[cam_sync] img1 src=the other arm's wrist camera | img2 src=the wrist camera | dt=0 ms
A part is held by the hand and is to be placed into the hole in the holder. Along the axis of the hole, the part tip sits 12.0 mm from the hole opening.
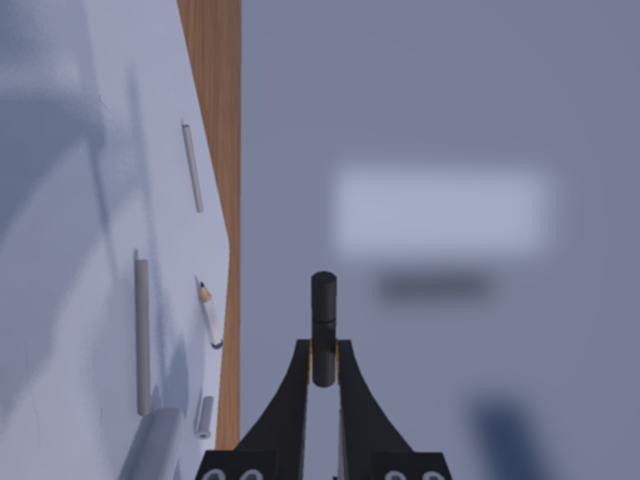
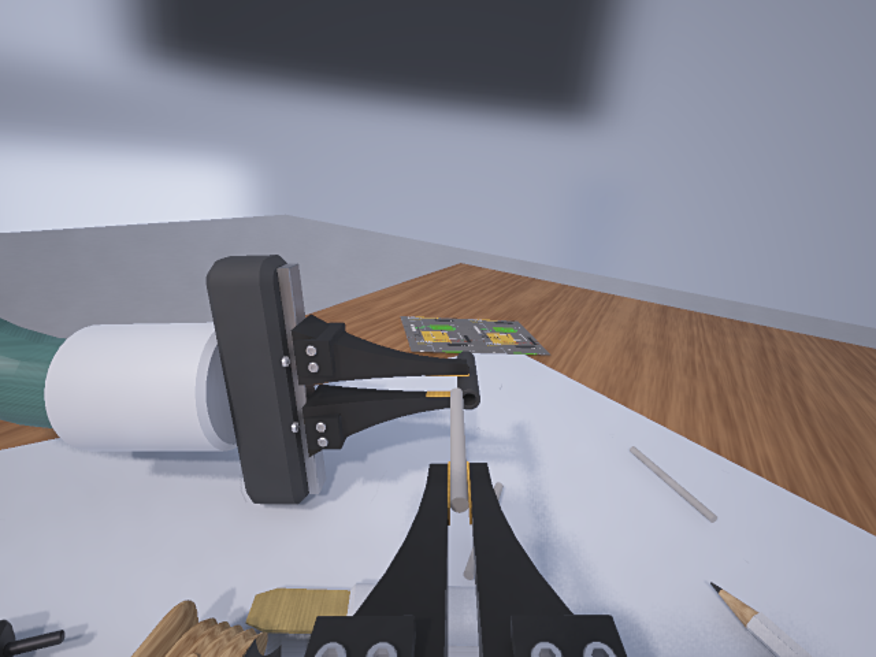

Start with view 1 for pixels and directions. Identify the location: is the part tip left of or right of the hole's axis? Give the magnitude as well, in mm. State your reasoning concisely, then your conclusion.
Tip at (344, 411), hole at (323, 379)
Gap along the axis ≈ 12.0 mm
Pushed straight in, it lands at (345, 389)
Its miss has a component of 21.9 px right
Scale that way ≈ 2.32 px/mm
Offset = 21.9 / 2.32 = 9.4 mm
=> 9.4 mm right

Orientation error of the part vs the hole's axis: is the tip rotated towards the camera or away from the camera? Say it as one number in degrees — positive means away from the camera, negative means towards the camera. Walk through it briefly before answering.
Tip at (344, 411)
30 mm back along its center line: (343, 461)
If it were straight, that would be at (343, 461)
The difference has a component of 0.0 px towards the camera
At about 2.05 px/mm, that's 0.0 / 2.05 = 0.0 mm
Its rear end leans asin(0.0 / 30) = 0° that way
=> 0

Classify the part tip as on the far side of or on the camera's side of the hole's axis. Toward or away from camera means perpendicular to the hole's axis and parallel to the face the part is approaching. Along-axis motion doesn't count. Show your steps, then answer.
View 1: tip at (344, 411), hole at (323, 379)
View 2: tip at (456, 393), hole at (469, 400)
Let g be the gap along the axis, d the offset away from view 1's camera, and s the offset to the right in view 1
s ≈ 9.5 mm
In view 1 it looks 12.7 mm out along the axis: 0.74 g - 0.67 d + 0.03 s = 12.7
In view 2 it looks -5.0 mm across the axis (right is positive): 1.0 d + 0.02 s = -5.0
Solving: g = 12.1 mm, d = -5.2 mm
=> camera's side

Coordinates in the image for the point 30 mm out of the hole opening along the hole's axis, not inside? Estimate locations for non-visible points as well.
(323, 431)

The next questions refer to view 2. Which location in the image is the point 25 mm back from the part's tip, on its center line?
(457, 423)

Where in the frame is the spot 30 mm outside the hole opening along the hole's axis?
(472, 435)

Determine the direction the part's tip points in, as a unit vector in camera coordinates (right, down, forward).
[0.03, -0.30, 0.95]

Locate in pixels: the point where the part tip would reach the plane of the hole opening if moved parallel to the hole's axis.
(456, 381)

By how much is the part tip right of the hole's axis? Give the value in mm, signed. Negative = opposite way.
-5.3
